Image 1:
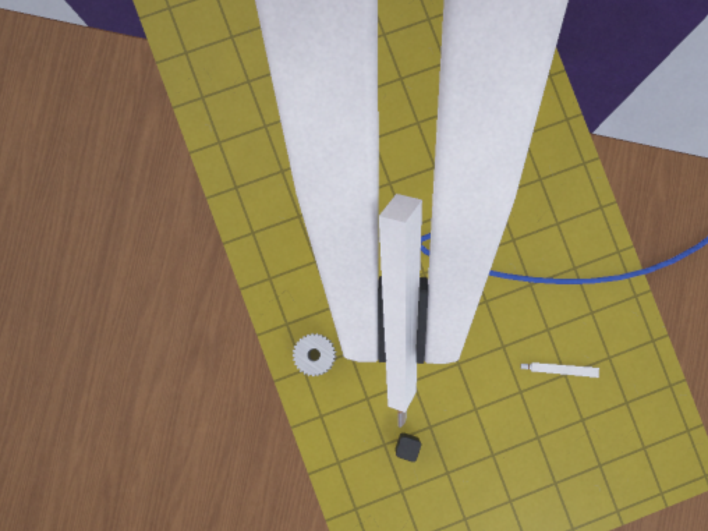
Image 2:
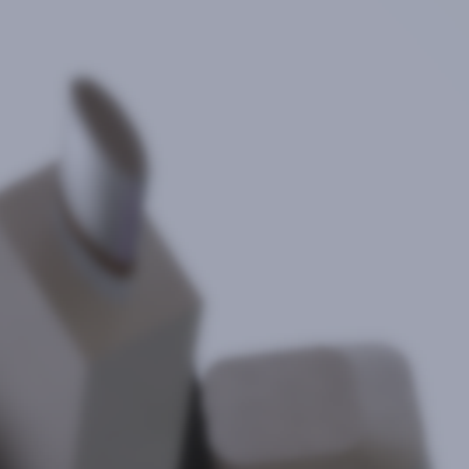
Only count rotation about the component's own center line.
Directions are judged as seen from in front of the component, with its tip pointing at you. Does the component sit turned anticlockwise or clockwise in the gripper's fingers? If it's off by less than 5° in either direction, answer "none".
Anticlockwise
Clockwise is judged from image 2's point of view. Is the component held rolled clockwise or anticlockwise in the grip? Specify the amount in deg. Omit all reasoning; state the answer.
22° anticlockwise
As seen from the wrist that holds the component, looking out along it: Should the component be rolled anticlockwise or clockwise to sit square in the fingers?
Anticlockwise
